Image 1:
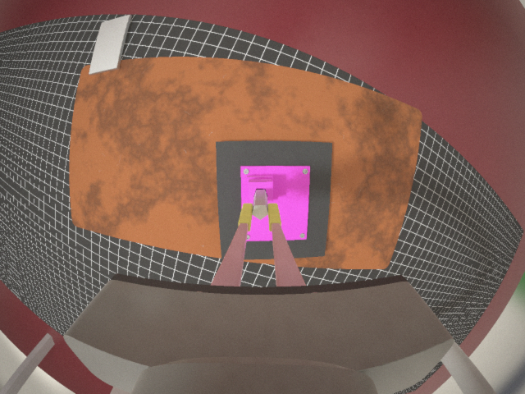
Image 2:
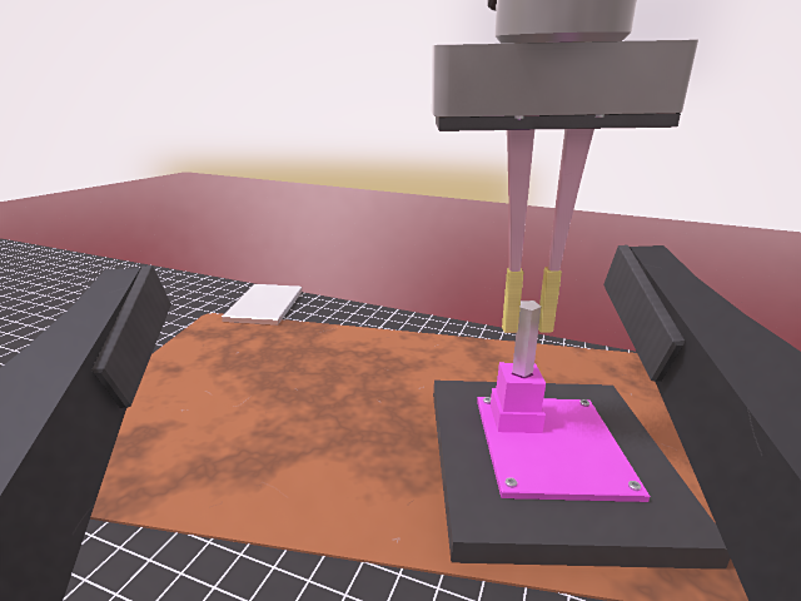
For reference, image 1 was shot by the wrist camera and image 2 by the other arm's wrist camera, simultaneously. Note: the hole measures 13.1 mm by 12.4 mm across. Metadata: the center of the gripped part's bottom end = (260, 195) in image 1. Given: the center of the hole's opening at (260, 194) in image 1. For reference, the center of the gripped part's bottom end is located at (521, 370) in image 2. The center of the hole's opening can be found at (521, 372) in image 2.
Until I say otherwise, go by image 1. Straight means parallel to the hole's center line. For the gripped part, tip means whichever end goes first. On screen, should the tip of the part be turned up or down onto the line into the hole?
down
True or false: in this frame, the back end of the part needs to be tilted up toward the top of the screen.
True
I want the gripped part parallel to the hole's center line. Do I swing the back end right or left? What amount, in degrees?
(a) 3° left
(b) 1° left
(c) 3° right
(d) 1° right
c
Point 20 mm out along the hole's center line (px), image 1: (261, 199)
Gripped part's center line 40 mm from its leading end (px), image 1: (260, 210)
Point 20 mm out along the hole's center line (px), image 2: (526, 341)
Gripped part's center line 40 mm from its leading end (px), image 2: (528, 308)
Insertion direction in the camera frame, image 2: [-0.03, 0.92, 0.38]
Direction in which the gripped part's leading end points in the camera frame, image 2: [0.02, 0.89, 0.45]
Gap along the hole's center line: 2 mm
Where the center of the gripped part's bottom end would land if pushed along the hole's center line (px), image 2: (521, 373)
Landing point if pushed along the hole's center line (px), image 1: (260, 194)
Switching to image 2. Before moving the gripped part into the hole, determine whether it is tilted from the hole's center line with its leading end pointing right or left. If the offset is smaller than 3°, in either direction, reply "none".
none
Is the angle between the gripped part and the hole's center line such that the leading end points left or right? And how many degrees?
Right, 1°
